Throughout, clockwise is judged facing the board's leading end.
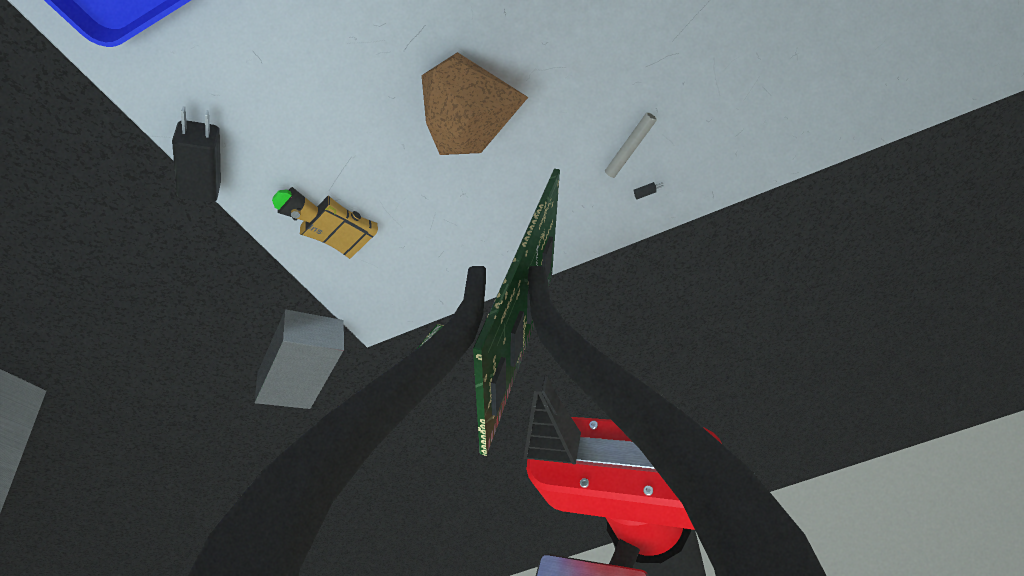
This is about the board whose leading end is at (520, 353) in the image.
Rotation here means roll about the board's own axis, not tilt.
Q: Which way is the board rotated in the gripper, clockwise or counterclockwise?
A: Counterclockwise
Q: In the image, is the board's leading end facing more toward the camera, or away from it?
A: Away
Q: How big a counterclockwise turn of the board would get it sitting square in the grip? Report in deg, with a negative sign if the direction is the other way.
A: -17
